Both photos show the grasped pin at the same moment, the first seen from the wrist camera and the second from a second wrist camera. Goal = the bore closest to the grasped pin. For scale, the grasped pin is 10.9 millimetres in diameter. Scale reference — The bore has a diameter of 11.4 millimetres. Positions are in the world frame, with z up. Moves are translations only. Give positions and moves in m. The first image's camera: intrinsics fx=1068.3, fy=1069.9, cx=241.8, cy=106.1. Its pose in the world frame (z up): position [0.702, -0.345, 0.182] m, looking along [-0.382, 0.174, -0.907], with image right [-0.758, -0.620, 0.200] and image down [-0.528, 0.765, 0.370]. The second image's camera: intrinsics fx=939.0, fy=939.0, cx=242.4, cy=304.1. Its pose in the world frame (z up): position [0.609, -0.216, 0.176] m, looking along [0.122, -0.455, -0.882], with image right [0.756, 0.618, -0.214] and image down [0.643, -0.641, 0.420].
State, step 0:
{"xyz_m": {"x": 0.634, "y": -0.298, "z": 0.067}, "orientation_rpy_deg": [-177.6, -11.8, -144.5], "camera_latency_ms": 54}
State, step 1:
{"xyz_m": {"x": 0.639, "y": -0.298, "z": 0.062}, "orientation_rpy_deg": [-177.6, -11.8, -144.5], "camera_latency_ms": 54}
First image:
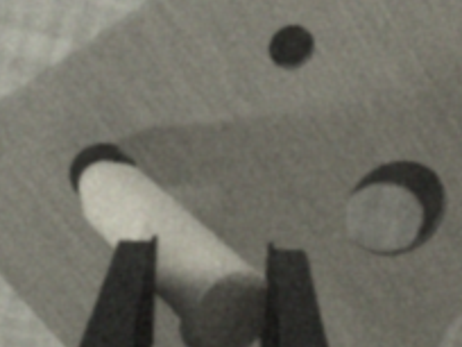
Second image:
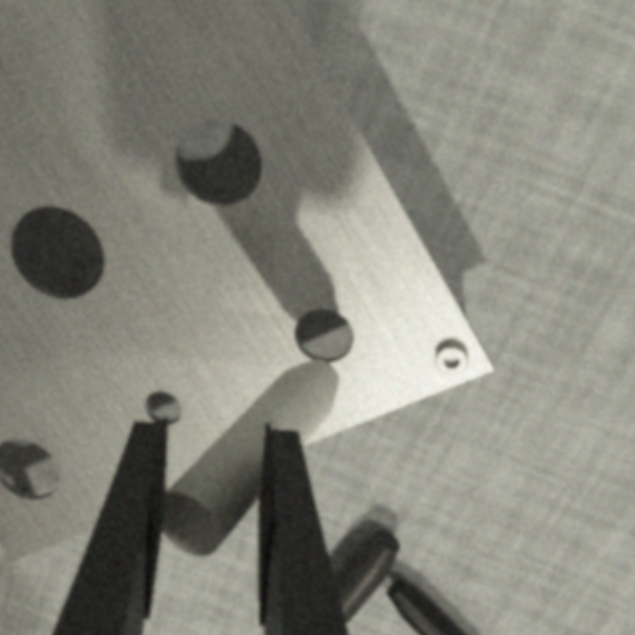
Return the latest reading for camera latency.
54 ms

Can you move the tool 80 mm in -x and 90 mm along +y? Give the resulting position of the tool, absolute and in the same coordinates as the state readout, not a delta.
{"x": 0.559, "y": -0.208, "z": 0.062}

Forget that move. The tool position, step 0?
{"x": 0.634, "y": -0.298, "z": 0.067}

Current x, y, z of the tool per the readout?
{"x": 0.639, "y": -0.298, "z": 0.062}

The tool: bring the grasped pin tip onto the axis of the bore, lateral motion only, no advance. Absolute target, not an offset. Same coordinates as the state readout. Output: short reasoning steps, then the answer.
Now at {"x": 0.639, "y": -0.298, "z": 0.062}
Move by {"x": -0.003, "y": 0.002, "z": 0.000}
x: 0.639 - 0.003 = 0.636
y: -0.298 + 0.002 = -0.296
z: 0.062 + 0.000 = 0.062
So: {"x": 0.636, "y": -0.296, "z": 0.062}
